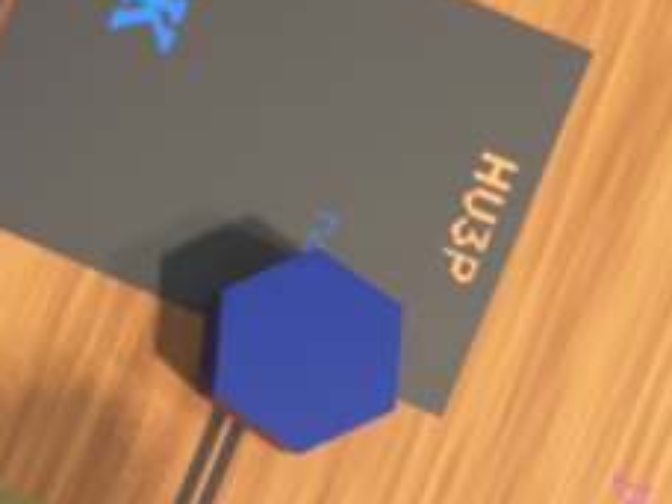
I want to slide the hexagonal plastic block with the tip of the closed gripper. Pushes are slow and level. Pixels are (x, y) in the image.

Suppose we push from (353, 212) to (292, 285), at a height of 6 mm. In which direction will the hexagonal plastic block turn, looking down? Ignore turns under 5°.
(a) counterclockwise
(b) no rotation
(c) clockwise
a
